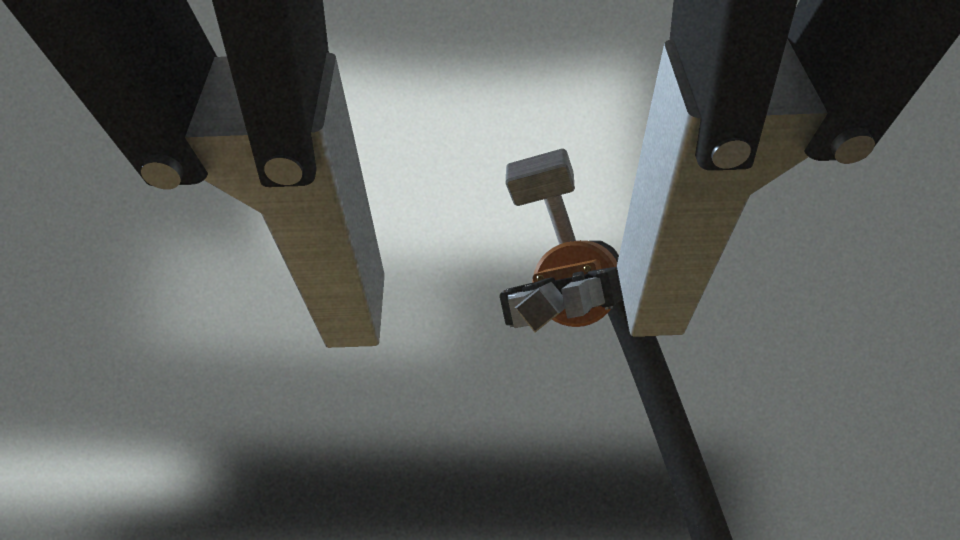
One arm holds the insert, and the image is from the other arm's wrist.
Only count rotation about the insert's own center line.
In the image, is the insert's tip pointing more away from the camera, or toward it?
toward
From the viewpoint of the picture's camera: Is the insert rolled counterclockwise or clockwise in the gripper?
counterclockwise
